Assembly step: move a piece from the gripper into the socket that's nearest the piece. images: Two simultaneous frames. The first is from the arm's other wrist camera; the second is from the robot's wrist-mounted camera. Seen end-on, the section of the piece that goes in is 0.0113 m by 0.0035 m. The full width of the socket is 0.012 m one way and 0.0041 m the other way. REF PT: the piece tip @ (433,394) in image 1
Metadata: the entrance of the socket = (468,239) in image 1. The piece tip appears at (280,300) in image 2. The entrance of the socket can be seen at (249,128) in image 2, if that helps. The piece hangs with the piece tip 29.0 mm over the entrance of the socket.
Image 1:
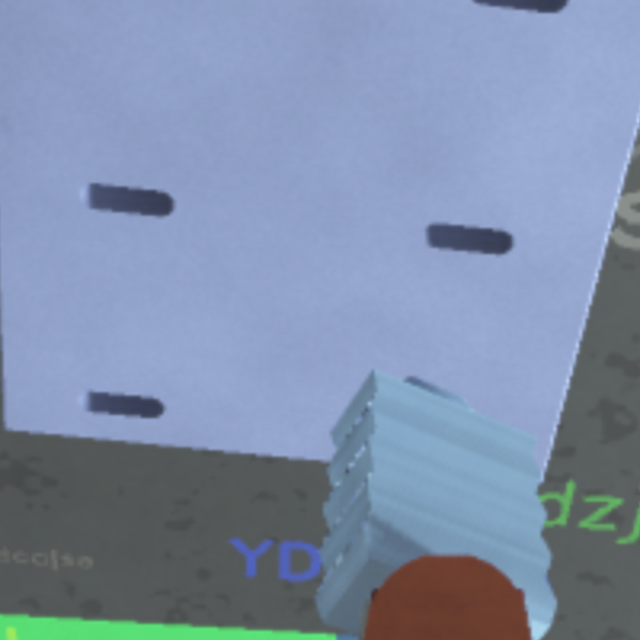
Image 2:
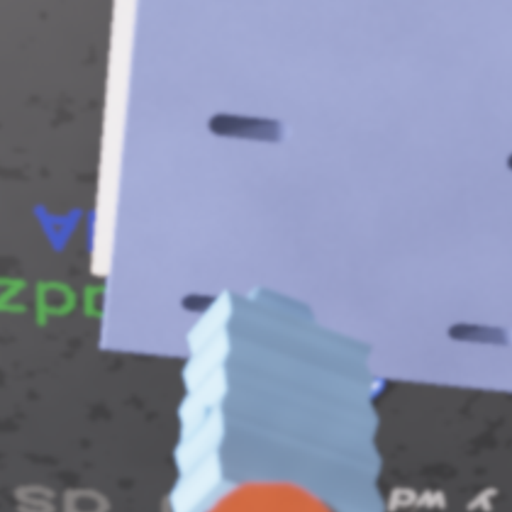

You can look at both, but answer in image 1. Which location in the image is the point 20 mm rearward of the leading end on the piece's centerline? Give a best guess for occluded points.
(435,552)

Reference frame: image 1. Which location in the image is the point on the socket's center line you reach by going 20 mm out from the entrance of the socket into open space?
(471,354)

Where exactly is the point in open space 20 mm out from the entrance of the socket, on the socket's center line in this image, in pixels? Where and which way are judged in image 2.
(246,227)

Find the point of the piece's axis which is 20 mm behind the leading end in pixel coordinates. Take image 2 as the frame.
(278,456)

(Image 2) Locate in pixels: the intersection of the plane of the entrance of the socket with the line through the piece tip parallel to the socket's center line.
(279,146)

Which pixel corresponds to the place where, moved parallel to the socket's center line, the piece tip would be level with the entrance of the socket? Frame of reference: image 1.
(434,219)

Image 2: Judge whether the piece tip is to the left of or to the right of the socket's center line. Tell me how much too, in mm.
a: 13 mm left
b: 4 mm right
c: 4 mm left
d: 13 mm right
b

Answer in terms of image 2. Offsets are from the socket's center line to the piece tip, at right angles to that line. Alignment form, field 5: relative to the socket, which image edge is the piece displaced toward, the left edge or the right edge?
Right edge

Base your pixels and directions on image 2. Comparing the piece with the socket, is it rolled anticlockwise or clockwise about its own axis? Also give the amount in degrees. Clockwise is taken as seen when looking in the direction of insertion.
Clockwise, 21 deg

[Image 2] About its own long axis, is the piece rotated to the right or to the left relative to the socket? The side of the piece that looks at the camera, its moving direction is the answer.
Right

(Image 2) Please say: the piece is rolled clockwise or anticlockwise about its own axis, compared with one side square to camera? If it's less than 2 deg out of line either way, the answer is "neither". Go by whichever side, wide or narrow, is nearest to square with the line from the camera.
Clockwise

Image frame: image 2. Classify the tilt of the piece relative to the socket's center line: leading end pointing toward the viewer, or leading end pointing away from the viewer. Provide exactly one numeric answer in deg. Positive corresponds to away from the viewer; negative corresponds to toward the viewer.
-4

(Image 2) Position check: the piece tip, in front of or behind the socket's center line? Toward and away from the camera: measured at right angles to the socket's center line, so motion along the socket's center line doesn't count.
Behind

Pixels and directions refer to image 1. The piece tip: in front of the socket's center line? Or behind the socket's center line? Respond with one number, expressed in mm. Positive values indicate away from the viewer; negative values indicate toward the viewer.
-3

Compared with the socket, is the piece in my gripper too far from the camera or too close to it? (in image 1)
It's too close to the camera.

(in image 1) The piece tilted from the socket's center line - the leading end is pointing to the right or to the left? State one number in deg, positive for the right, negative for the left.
-1
